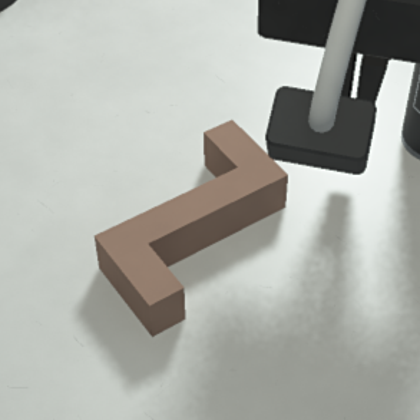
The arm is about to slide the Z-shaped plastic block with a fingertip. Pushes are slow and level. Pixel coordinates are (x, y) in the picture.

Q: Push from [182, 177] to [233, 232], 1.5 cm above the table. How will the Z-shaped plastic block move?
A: It slides, and turns clockwise by about 30° (seen from above).
